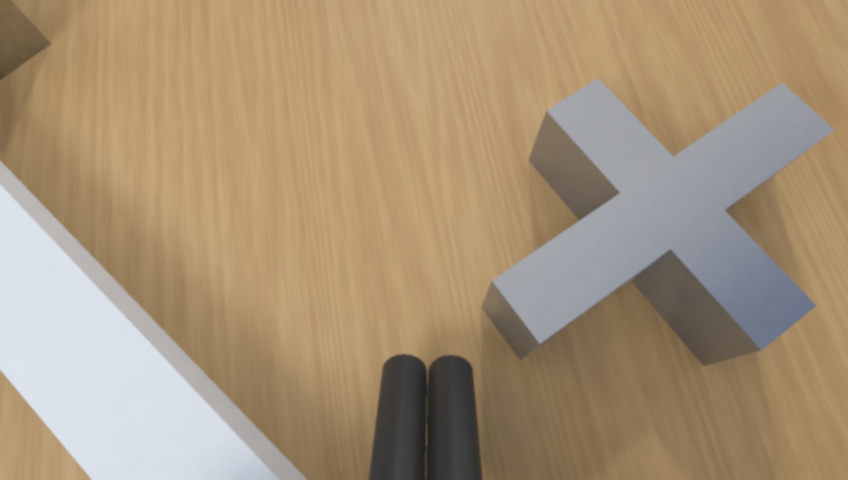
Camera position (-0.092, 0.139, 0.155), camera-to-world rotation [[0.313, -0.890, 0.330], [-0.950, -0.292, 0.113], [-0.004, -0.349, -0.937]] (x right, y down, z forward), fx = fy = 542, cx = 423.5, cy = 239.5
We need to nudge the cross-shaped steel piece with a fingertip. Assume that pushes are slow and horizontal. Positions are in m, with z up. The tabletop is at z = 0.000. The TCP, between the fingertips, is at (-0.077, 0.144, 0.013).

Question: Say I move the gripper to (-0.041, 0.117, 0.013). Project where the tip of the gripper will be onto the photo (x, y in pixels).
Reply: (561, 280)

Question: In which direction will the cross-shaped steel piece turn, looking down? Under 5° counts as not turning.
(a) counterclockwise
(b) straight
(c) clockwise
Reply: b

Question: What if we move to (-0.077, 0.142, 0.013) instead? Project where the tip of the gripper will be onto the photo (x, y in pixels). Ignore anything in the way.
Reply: (432, 379)
